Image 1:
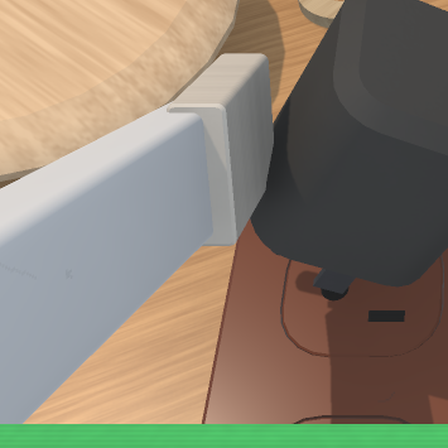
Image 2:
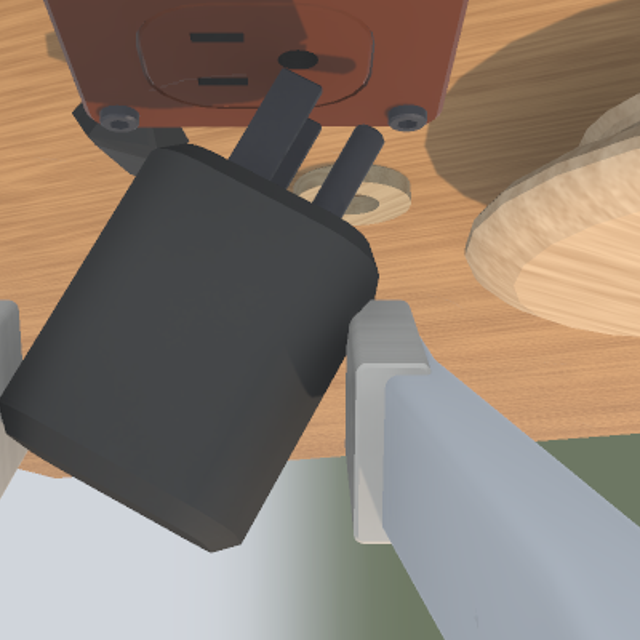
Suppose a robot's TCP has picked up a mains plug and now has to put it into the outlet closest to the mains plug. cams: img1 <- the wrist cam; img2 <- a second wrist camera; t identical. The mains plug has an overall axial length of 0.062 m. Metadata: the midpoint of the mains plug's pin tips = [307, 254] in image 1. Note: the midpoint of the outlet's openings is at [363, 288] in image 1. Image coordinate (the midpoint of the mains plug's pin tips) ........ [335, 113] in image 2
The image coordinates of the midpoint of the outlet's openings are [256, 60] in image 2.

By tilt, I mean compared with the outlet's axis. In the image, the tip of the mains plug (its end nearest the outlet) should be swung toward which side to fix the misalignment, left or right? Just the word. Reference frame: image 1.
right
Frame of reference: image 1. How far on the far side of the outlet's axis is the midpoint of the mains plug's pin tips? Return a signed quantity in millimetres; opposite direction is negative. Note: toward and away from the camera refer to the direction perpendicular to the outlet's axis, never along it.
7.3
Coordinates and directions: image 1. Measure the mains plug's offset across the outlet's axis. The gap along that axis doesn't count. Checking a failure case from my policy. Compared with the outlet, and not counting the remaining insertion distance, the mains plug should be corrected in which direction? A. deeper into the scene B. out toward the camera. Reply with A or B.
B
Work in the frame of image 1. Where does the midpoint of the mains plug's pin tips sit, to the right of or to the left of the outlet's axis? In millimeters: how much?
Left, 9.5 mm
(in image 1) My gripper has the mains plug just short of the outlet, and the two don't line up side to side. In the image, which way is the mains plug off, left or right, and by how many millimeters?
Left, 9.5 mm
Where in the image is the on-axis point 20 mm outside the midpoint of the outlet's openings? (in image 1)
[353, 234]
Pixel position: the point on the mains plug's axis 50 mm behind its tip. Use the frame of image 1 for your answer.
[412, 110]
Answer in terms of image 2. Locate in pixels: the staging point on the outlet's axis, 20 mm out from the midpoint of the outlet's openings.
[255, 192]
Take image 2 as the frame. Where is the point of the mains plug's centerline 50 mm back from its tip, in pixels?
[159, 415]
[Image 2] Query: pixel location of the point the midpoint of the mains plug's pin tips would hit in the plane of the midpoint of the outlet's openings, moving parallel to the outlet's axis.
[335, 74]
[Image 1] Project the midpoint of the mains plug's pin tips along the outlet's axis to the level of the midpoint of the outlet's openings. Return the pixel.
[311, 270]
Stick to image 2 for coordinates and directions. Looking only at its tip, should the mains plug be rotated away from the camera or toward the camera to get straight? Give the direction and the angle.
Away from the camera, 2°
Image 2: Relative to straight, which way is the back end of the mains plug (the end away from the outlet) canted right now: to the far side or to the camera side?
Far side
